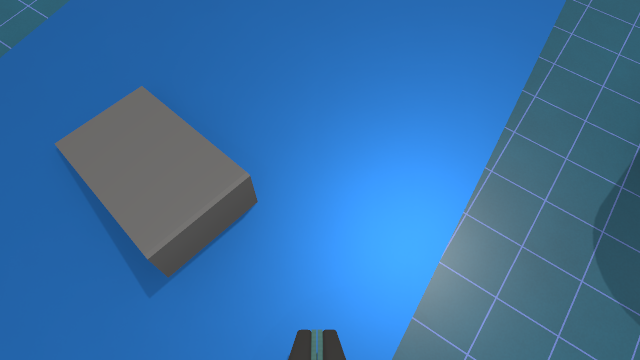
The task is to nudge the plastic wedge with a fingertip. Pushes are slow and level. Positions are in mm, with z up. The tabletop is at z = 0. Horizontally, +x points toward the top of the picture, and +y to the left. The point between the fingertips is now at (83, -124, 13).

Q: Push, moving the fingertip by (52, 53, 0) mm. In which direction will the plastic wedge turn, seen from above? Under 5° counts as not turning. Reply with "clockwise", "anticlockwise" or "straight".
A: straight

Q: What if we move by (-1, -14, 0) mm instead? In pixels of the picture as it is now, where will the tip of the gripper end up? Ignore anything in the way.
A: (361, 339)

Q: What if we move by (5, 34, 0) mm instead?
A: (213, 319)

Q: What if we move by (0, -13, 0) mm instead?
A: (357, 336)
